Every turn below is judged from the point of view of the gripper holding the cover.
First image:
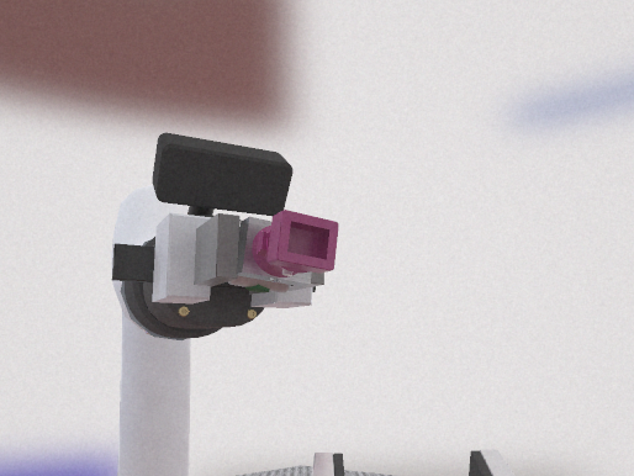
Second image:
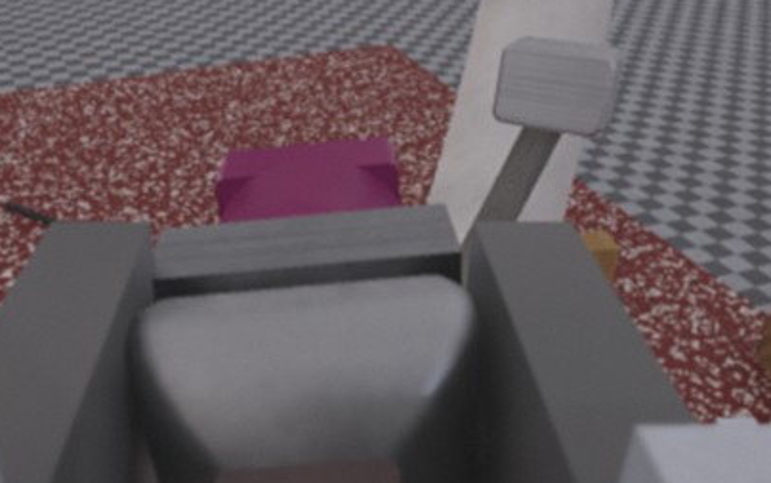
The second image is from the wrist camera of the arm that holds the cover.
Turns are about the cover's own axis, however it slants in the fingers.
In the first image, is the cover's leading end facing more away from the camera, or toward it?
Toward
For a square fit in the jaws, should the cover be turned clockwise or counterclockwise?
Clockwise
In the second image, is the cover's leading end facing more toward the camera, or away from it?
Away
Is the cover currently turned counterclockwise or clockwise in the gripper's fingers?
Counterclockwise
